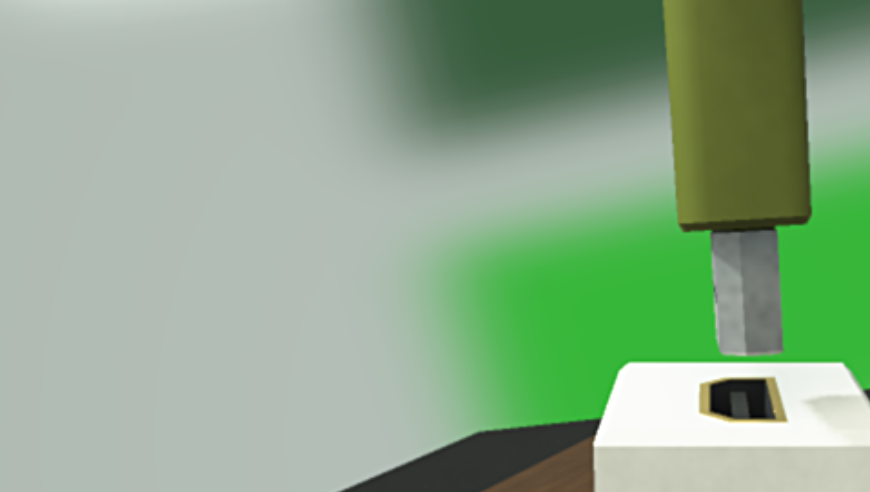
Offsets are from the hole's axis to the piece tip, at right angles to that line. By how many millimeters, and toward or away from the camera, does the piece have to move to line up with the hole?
5.8 mm away from the camera.
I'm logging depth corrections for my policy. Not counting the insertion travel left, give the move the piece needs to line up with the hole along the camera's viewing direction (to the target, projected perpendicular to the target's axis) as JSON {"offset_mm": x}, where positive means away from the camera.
{"offset_mm": 5.8}
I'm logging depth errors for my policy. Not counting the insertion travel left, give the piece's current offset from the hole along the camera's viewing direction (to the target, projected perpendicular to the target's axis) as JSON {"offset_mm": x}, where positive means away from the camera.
{"offset_mm": -5.8}
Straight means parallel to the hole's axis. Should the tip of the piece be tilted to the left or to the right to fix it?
The tip should be tilted to the left.
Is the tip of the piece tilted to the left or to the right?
The tip is tilted to the right.
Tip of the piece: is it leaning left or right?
Right.
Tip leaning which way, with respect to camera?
Toward the camera.
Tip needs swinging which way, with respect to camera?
Away from the camera.
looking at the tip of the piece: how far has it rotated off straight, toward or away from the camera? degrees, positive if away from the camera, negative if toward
-4°
